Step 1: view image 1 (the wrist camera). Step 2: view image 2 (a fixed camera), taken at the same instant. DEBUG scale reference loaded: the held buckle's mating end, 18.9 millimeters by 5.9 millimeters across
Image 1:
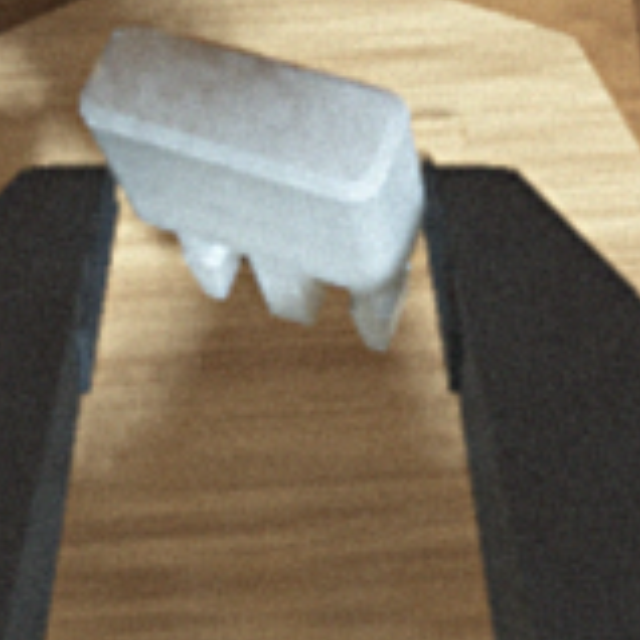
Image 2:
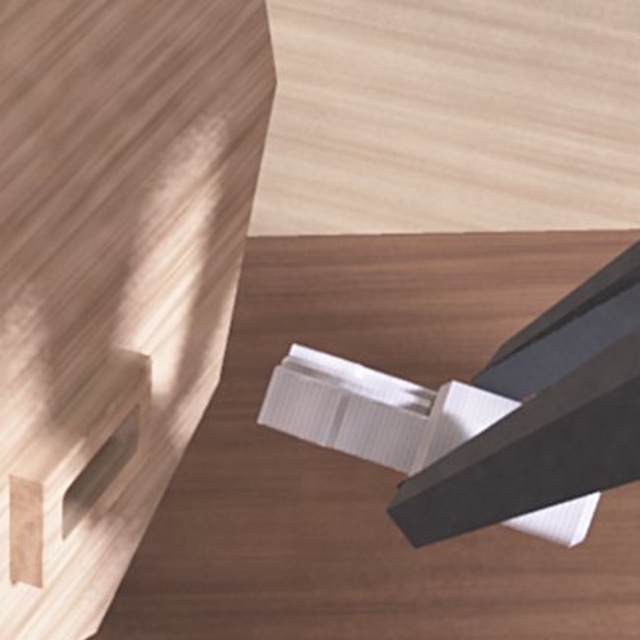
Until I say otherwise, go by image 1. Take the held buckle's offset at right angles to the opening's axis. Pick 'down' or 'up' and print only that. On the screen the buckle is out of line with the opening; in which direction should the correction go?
up
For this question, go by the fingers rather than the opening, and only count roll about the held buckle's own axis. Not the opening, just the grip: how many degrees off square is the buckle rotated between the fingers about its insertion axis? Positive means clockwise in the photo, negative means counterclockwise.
22°
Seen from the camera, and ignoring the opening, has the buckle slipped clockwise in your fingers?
Yes
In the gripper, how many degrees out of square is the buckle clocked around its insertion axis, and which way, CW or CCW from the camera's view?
22° CW
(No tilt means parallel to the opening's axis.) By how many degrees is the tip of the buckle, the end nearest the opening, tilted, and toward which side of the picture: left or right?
9° to the right
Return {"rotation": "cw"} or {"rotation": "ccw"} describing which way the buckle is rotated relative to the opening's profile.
{"rotation": "cw"}
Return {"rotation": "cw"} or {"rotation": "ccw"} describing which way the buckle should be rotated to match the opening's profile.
{"rotation": "ccw"}
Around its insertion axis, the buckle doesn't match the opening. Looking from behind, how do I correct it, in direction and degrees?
Counter-clockwise by 25°
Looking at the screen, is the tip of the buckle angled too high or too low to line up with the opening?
Too low
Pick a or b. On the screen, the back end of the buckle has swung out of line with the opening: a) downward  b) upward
b
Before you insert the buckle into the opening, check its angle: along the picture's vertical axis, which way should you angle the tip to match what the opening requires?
Up
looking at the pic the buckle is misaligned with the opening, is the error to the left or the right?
to the left
